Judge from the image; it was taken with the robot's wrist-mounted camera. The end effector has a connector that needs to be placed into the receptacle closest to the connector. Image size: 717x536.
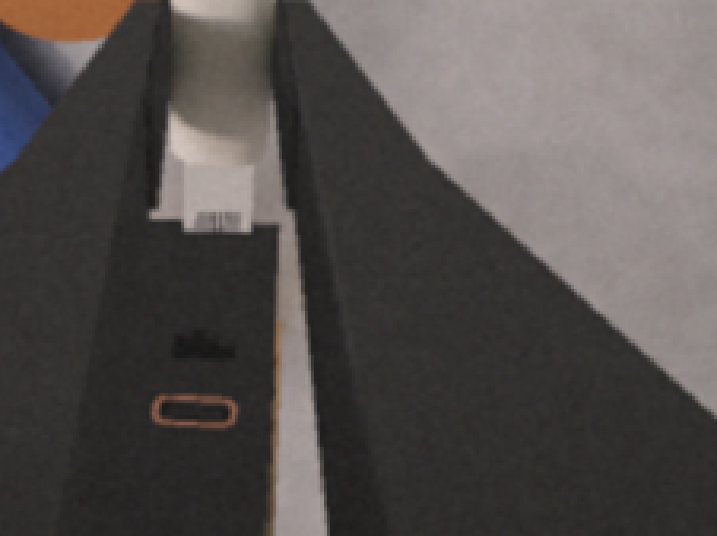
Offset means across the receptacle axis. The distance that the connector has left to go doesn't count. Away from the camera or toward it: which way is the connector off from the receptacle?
toward

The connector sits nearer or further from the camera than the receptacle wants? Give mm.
Nearer, 1.8 mm.

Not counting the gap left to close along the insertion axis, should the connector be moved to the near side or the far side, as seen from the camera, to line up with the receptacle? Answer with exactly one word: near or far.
far

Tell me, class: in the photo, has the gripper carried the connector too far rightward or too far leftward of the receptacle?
It has carried it too far rightward.

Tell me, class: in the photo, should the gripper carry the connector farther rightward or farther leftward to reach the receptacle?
It should carry it farther leftward.

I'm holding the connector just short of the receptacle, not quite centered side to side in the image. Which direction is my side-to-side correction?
Leftward.
